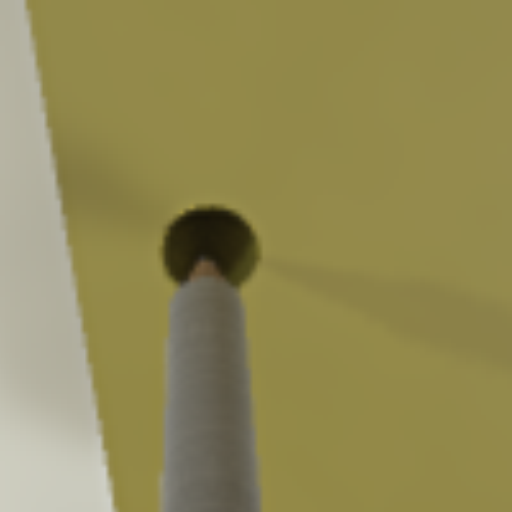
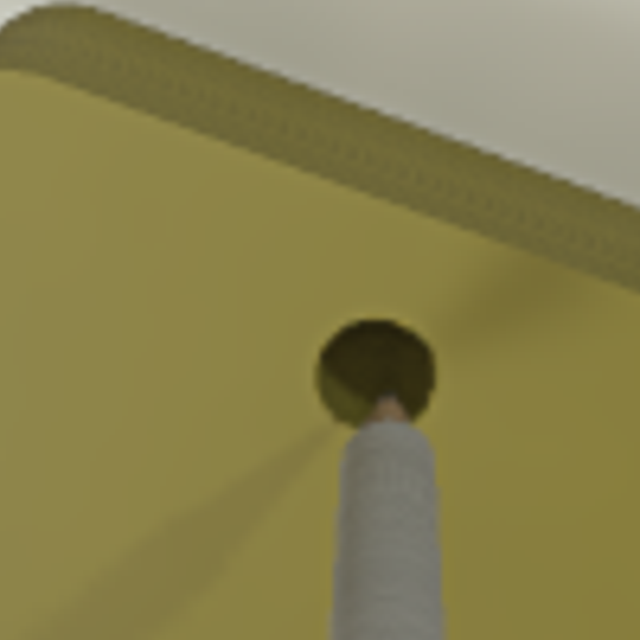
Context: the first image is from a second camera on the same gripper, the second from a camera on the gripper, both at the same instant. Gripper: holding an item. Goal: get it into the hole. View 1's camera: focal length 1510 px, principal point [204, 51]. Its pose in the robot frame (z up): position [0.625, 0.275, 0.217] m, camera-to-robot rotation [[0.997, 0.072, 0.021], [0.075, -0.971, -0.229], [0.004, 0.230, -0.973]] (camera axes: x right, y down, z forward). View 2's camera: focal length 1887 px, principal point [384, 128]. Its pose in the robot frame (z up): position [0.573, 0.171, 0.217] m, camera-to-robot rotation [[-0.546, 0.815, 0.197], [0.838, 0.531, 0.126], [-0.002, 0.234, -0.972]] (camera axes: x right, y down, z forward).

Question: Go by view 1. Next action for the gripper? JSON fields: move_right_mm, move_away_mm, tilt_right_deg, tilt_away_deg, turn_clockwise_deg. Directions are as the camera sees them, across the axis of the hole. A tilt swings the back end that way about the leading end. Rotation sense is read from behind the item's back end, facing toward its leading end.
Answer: {"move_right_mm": 0.6, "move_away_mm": 1.1, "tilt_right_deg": 0, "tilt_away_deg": 0, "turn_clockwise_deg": 0}
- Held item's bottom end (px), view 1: [205, 258]
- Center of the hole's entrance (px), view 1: [210, 252]
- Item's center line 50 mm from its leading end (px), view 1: [210, 459]
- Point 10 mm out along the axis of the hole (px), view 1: [210, 282]
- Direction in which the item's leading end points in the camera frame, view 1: [-0.01, -0.23, 0.97]
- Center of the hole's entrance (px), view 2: [375, 377]
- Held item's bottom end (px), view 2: [388, 395]
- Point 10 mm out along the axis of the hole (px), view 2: [375, 415]
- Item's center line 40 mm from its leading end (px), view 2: [387, 588]
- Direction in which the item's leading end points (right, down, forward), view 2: [0.00, -0.24, 0.97]
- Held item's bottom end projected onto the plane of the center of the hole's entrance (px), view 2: [388, 377]
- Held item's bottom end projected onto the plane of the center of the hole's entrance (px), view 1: [205, 244]
